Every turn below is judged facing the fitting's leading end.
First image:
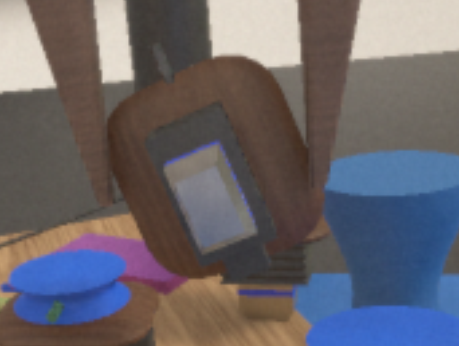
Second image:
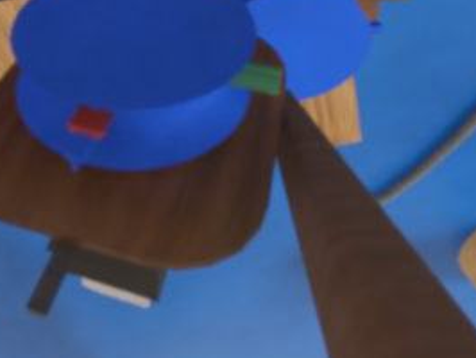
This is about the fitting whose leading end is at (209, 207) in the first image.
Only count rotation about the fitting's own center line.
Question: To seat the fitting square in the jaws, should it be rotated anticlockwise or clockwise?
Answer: Clockwise
